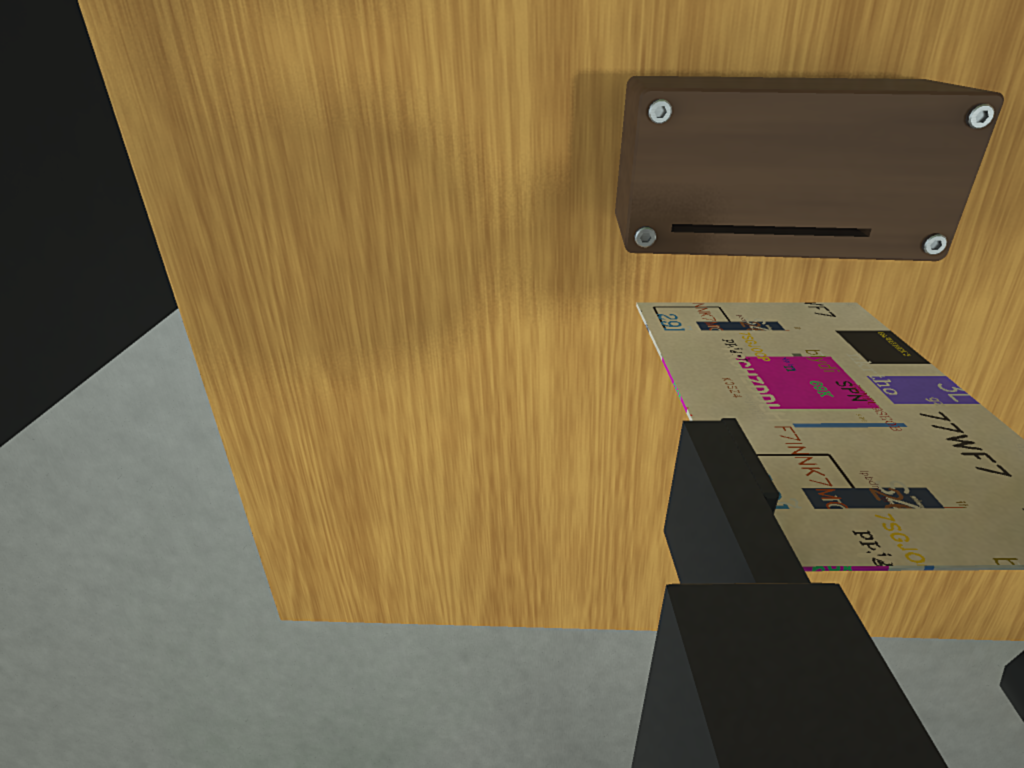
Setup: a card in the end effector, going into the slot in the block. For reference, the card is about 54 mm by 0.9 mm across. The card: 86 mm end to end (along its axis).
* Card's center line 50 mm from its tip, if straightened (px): (818, 414)
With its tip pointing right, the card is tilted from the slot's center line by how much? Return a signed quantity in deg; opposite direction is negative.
-5
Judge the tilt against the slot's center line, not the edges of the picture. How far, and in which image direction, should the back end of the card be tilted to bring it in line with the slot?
5° to the left
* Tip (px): (746, 303)
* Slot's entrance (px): (770, 230)
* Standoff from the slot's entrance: 35.2 mm
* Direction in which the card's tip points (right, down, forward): [-0.01, -0.51, 0.86]
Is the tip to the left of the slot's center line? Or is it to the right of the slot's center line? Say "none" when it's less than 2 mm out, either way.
Left
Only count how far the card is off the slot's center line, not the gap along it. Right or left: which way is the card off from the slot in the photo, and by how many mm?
Left, 14.1 mm
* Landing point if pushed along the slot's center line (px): (715, 256)
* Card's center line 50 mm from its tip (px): (840, 415)
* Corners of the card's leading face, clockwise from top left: (642, 302), (850, 302), (849, 305), (641, 305)
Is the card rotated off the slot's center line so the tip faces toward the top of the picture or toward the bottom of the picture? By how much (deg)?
0°
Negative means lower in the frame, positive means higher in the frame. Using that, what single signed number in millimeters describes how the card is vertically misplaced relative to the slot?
-8.0 mm
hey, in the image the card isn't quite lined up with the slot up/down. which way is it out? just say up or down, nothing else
down
